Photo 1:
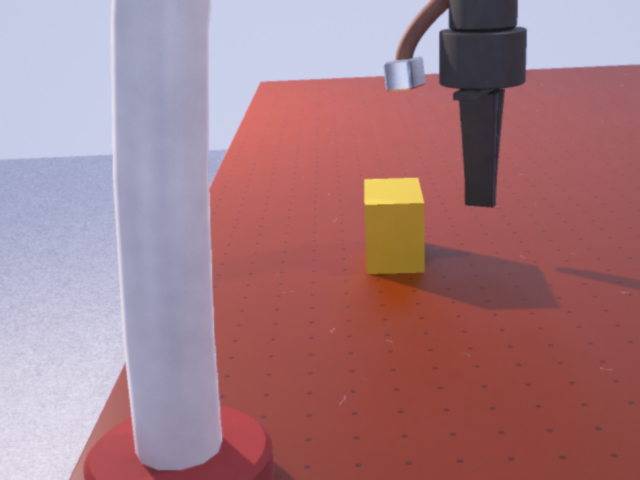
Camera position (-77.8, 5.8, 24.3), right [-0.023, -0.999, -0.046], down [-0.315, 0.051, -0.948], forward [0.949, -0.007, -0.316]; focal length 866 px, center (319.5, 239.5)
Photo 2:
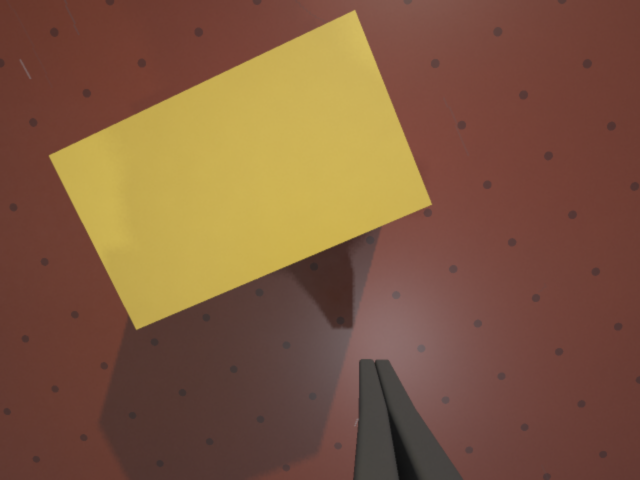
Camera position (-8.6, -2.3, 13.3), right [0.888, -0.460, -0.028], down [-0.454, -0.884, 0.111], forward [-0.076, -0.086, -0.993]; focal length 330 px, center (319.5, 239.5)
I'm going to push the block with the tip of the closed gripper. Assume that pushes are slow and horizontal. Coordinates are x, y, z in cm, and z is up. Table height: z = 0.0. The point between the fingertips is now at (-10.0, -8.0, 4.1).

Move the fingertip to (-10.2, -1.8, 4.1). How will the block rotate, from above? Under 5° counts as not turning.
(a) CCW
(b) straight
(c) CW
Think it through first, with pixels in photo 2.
The push goes from (373, 397) to (271, 214).
In photo 2, it goes mostly up.
The center of mass is at (263, 186). Projected to the push's height, it's at (254, 183).
The push's line passes through the center of mass.
Pushing up, through the center of mass, slides it with almost no turn.
Answer: b
